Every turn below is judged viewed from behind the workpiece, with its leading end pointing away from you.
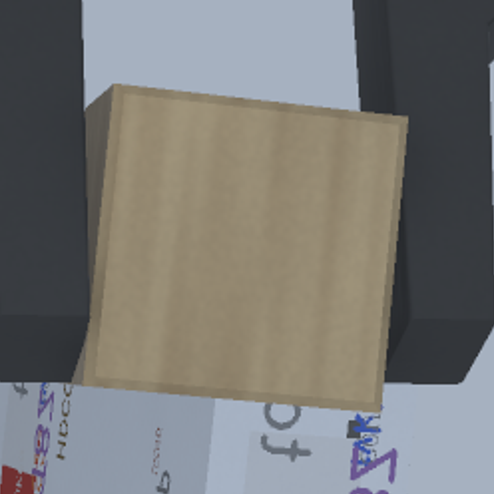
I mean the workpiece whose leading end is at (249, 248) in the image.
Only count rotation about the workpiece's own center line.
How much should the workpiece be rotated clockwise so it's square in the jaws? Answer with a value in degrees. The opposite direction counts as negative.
+5

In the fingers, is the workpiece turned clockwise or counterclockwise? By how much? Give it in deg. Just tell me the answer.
Counterclockwise, 5°
